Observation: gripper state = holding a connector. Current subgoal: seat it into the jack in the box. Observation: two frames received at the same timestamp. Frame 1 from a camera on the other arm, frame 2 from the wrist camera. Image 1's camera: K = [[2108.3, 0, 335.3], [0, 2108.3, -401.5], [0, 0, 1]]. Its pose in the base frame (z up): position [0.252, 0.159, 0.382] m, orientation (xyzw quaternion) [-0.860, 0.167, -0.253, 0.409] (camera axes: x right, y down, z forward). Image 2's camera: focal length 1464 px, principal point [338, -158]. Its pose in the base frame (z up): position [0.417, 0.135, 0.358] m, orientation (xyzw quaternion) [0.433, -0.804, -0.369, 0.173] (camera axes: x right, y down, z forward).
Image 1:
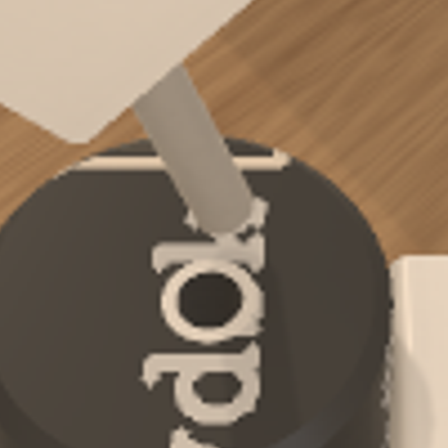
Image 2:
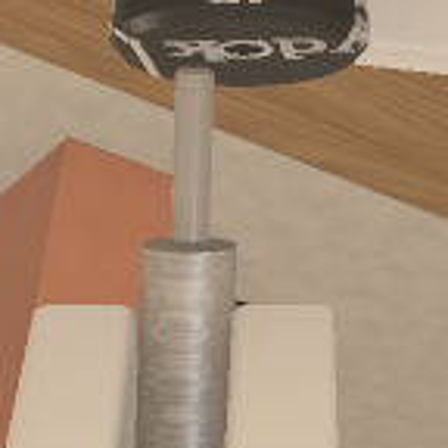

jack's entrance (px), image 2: [243, 49]
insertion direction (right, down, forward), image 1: [0.00, 0.81, 0.59]
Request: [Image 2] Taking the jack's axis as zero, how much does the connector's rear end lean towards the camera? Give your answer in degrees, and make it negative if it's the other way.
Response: -19
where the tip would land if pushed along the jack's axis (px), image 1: [229, 236]
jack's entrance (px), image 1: [209, 300]
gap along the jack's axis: 2.1 mm
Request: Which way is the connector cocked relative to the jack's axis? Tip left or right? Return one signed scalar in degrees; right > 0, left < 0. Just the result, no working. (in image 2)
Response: 0
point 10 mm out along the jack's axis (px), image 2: [241, 144]
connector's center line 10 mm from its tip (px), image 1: [172, 113]
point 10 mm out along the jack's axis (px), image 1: [204, 200]
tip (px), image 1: [228, 216]
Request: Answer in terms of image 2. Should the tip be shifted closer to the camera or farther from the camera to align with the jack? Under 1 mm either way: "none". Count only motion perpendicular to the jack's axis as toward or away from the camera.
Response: none
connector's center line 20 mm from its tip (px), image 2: [189, 264]
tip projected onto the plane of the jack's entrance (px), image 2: [195, 47]
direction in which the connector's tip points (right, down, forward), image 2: [0.02, -0.99, 0.10]
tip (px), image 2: [195, 67]
